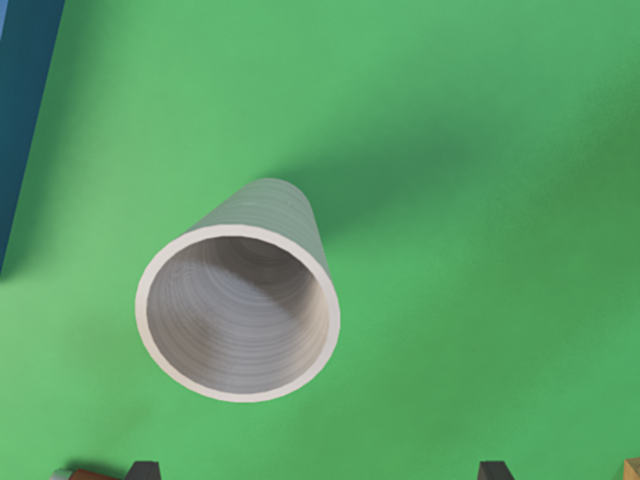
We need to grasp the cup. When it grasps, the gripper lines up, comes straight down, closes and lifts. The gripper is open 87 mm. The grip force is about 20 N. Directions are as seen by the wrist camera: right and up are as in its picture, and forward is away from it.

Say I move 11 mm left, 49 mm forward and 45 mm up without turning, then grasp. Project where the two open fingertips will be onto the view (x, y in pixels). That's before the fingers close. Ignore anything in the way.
(179, 292) and (403, 292)

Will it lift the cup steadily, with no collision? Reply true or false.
false

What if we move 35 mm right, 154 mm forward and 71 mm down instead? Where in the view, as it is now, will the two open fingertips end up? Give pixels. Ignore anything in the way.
(306, 459) and (446, 459)

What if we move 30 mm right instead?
(269, 475) and (584, 475)

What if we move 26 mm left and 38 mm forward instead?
(127, 420) and (368, 420)

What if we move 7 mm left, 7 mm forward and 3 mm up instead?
(146, 451) and (444, 451)

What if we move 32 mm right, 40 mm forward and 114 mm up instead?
(288, 105) and (525, 105)
